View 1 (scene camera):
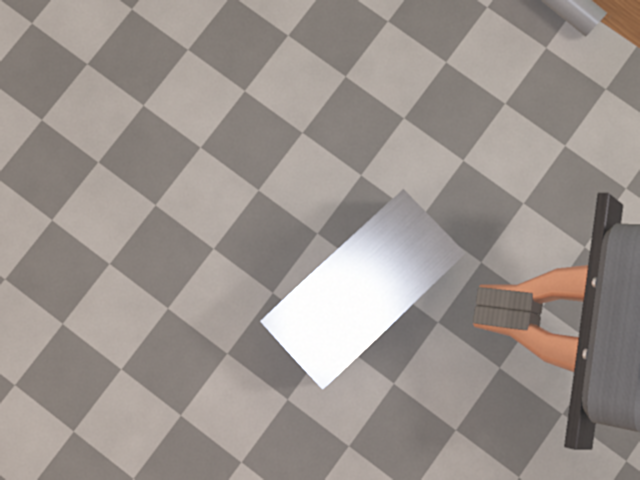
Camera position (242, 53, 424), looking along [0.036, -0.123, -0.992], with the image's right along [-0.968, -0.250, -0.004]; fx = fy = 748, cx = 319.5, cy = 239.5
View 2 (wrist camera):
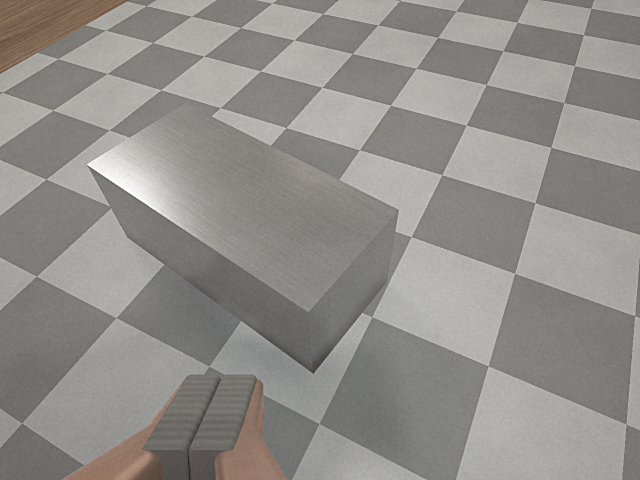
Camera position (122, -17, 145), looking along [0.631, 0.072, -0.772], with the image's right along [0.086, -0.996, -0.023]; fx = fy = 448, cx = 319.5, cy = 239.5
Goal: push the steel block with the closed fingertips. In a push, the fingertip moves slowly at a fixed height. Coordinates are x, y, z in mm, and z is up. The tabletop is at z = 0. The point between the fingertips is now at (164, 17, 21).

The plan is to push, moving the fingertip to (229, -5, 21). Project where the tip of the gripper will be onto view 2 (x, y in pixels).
(319, 226)

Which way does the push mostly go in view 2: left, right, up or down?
up

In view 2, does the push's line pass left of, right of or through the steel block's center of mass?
Right of it

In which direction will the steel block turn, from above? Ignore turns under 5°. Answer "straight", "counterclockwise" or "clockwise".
counterclockwise
